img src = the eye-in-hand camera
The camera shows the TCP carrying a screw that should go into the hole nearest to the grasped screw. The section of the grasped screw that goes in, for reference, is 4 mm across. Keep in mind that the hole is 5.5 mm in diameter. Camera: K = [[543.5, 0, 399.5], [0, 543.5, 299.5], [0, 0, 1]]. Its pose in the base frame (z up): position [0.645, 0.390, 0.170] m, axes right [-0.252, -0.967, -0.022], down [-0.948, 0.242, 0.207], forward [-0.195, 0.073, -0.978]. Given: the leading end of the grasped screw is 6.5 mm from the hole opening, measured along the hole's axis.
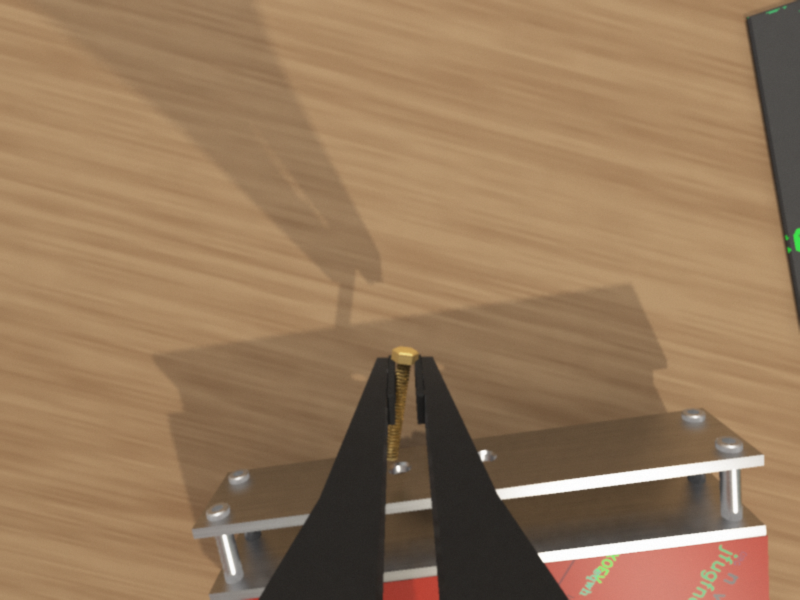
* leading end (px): (390, 457)
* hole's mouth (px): (399, 468)
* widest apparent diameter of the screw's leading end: 14 px
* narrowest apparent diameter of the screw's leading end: 7 px
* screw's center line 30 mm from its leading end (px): (405, 355)
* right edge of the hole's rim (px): (408, 466)
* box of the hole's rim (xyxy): [390, 463, 408, 473]
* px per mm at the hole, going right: 3.4
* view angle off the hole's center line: 61°
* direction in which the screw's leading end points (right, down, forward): [-0.13, 0.97, 0.21]
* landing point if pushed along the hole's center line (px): (394, 478)
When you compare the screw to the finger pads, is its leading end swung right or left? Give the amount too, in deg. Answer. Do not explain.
left, 9°
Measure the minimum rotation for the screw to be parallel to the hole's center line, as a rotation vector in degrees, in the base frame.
[0, 0, 17]
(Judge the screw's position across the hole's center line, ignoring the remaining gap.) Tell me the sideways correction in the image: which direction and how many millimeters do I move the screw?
Right, 2 mm
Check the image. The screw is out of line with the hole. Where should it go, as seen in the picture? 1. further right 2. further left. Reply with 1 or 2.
1
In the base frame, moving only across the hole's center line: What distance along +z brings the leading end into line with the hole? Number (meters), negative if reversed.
-0.005
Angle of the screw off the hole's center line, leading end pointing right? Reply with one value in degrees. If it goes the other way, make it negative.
-16
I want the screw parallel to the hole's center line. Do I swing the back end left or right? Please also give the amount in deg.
left, 16°
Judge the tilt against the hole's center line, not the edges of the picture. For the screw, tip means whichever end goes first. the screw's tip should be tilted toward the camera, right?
yes
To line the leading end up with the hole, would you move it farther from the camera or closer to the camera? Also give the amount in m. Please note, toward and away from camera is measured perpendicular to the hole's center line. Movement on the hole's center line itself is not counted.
farther, 0.005 m
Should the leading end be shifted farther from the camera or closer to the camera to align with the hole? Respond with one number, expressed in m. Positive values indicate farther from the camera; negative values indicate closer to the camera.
0.005
